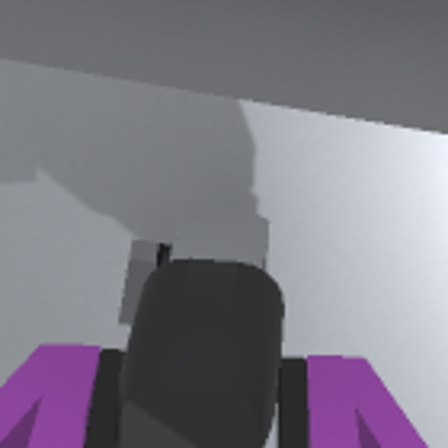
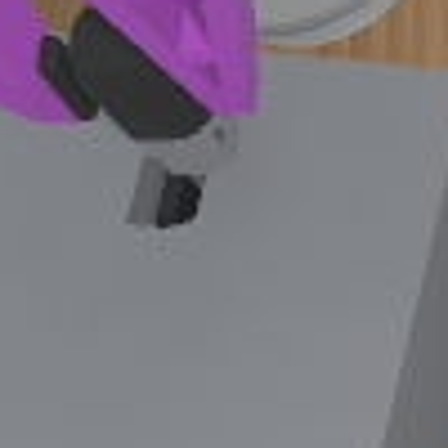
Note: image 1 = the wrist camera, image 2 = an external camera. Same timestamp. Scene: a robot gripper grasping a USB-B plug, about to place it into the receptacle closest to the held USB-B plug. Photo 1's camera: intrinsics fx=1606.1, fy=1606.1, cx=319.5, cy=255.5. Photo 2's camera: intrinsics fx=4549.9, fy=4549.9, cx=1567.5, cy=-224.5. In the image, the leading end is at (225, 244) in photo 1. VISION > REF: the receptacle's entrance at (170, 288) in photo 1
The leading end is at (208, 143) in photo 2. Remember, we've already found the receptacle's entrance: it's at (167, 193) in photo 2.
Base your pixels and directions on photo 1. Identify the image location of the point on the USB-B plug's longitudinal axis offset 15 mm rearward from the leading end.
(209, 334)
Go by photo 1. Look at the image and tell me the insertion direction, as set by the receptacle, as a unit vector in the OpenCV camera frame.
[-0.05, -0.49, 0.87]
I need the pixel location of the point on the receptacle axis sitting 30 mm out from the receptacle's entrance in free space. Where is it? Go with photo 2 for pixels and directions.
(88, 90)
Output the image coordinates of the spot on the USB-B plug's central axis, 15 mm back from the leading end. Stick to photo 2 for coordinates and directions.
(160, 90)
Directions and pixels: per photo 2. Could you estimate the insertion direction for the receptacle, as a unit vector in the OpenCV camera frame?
[0.02, 0.46, 0.89]
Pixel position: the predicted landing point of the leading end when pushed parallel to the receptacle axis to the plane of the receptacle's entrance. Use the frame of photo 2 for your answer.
(212, 148)
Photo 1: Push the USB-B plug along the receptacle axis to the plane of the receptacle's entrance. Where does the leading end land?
(225, 235)
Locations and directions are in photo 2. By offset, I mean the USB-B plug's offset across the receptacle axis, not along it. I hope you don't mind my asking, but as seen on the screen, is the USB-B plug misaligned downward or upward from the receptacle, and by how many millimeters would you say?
Upward, 6 mm
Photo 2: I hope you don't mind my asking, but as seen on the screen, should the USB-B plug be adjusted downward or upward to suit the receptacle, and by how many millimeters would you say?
Downward, 6 mm
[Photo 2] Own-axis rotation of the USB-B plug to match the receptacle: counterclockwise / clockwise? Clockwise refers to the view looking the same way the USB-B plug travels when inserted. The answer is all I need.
Clockwise
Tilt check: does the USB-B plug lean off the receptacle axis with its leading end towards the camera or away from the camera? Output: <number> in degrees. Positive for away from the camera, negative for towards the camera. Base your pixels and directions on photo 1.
1
